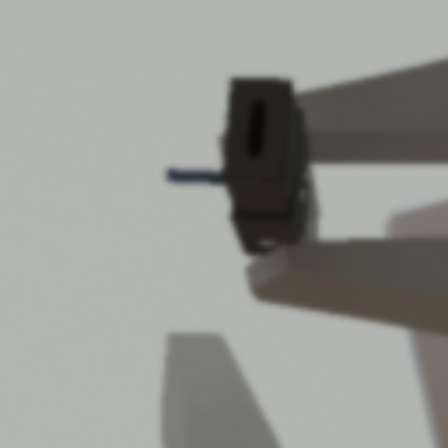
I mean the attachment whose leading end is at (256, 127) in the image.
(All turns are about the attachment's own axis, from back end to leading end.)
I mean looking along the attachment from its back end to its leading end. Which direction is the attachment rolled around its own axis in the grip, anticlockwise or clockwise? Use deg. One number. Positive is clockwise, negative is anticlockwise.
-17
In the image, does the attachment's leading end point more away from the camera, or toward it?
Toward
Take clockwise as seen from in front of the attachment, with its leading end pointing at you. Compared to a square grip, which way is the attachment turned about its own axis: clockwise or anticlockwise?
Clockwise
